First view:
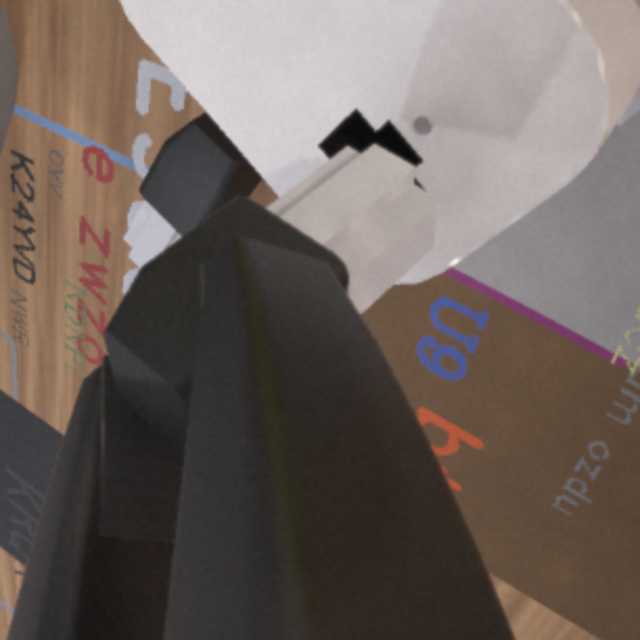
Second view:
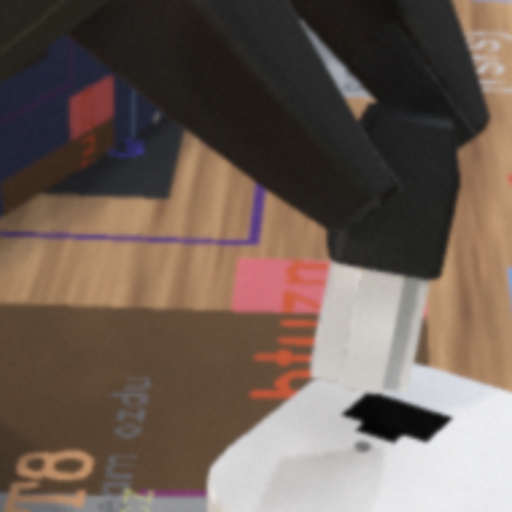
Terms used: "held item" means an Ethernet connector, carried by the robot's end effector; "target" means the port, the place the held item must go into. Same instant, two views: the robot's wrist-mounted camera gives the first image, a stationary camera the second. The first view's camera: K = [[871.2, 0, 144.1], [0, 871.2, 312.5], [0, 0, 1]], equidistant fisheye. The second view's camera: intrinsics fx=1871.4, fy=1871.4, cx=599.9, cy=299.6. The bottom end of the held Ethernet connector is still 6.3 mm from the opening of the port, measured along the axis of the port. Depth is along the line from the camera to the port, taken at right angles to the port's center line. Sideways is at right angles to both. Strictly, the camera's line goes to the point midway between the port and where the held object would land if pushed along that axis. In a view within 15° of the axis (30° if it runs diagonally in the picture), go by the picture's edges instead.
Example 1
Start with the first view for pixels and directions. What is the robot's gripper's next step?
Swing the Ethernet connector's tail end 18 degrees closer to the camera, pivoting on its leading end. Turn it 31 degrees clockwise, as seen from its tail end. Shift the Ethernet connector 0.3 cm up in the image and 0.4 cm farther from the camera. Then slide it straight in.
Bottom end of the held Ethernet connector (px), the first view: (392, 195)
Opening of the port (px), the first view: (372, 169)
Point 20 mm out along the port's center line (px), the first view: (275, 244)
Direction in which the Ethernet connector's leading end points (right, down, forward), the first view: [0.74, -0.57, 0.35]
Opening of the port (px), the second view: (397, 416)
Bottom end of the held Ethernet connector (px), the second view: (358, 379)
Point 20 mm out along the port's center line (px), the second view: (405, 274)
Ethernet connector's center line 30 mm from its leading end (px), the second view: (406, 139)
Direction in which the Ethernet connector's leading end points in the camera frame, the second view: [-0.21, 0.96, 0.19]
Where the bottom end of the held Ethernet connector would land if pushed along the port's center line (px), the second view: (356, 423)
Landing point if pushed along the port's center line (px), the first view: (417, 174)
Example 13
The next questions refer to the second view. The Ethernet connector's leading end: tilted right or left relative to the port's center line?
Left
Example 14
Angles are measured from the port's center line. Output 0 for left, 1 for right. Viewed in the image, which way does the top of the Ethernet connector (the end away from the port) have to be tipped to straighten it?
0
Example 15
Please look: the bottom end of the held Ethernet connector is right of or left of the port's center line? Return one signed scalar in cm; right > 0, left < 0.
-0.5
